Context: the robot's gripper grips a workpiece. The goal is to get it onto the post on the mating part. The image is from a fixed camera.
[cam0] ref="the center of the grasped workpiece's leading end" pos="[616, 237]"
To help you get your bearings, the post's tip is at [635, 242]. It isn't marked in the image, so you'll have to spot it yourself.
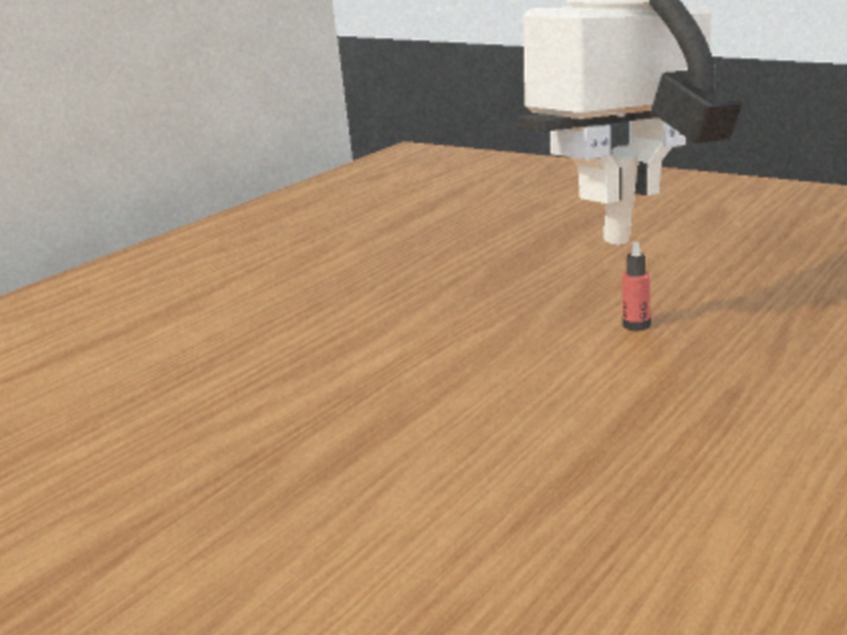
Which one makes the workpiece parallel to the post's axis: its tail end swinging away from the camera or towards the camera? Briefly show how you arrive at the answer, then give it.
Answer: If it were straight, the workpiece would be seen about 72° from end-on
It's seen about 59° from end-on
Its tail end leans 72 - 59 = 13° towards the camera, so its lower end points away from the camera
Answer: away
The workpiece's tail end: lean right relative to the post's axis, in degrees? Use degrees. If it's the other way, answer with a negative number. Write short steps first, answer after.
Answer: Lower end at [616, 237]
50 mm back along its center line: [624, 162]
If it were straight, that would be at [614, 155]
The difference has a component of 10.0 px right
At about 1.74 px/mm, that's 10.0 / 1.74 = 5.7 mm
Its tail end leans asin(5.7 / 50) = 7° that way, so its lower end points left
Answer: +7
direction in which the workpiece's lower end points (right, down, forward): [-0.09, 0.77, 0.63]
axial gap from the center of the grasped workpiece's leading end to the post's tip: 4.5 mm
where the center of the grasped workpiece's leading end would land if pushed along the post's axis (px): [616, 245]
